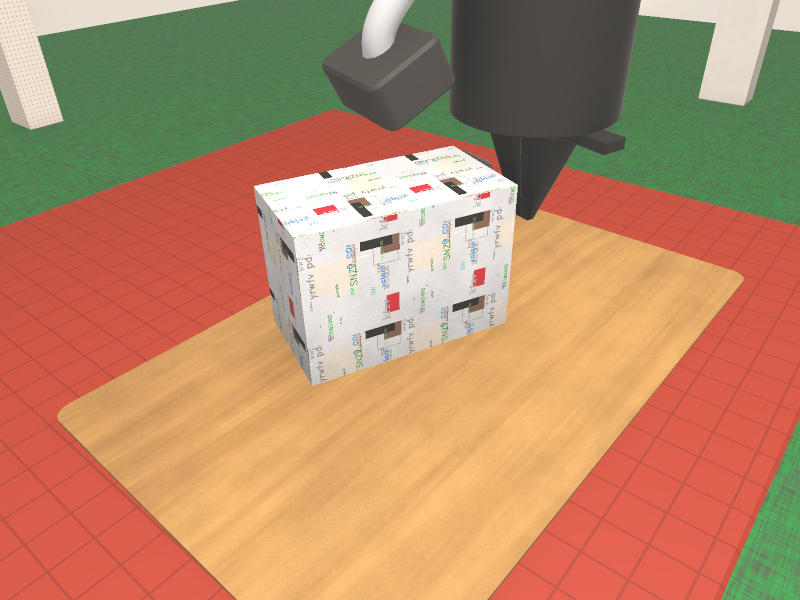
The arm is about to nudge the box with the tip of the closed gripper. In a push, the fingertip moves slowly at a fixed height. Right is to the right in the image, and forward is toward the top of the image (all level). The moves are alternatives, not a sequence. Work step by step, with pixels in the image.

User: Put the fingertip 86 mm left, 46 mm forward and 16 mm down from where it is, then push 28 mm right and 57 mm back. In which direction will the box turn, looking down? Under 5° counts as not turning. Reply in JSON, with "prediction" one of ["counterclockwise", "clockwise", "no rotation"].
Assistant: Center of mass: (387, 258)
Path: (372, 209) to (420, 253)
Looking along the push, its line passes 22 mm left of the center of mass.
Pushing on the left turns it clockwise.
Answer: {"prediction": "clockwise"}

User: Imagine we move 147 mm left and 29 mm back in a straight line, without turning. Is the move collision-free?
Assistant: Path of the gripper's tip: (522, 216) to (248, 246)
Height above the table: 53 mm to 53 mm
After 12 mm, a finger hits the box at (477, 160).
Answer: No.
